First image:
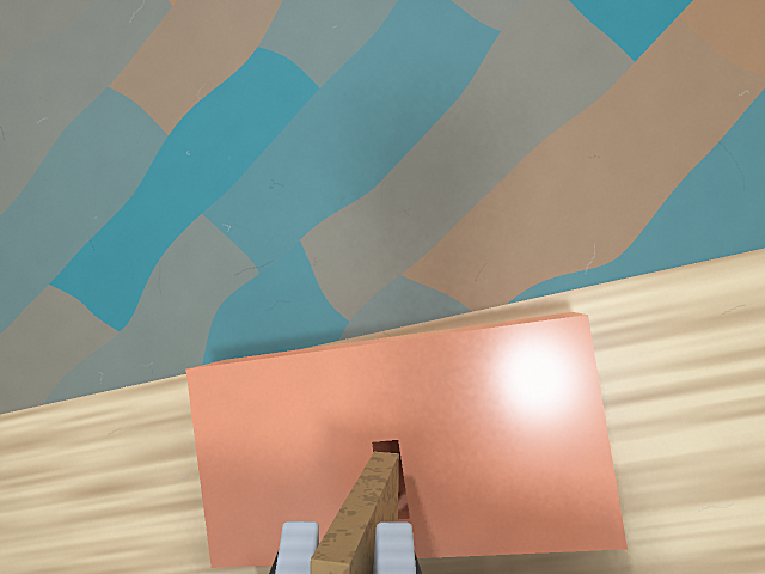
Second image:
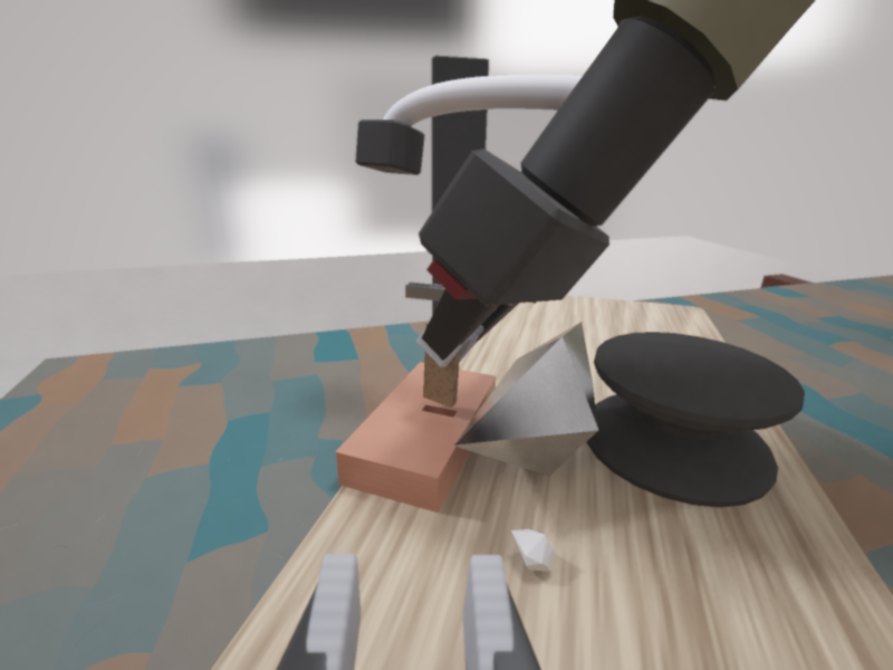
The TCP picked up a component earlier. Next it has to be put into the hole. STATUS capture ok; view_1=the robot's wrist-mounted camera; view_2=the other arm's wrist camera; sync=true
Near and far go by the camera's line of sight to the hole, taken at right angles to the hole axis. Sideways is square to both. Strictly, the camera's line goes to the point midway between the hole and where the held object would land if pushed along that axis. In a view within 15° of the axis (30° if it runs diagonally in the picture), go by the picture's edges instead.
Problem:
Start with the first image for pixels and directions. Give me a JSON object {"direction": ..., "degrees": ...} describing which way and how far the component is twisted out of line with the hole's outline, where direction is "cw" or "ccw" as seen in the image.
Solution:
{"direction": "cw", "degrees": 10}
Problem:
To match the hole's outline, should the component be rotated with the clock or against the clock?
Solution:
against
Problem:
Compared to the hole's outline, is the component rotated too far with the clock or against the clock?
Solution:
with
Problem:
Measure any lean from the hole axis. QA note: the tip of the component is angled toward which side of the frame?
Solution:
Left
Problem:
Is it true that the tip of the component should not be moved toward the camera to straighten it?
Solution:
Yes
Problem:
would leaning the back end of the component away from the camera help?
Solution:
no
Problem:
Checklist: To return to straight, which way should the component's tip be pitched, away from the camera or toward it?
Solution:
The tip should be pitched 2° away from the camera.
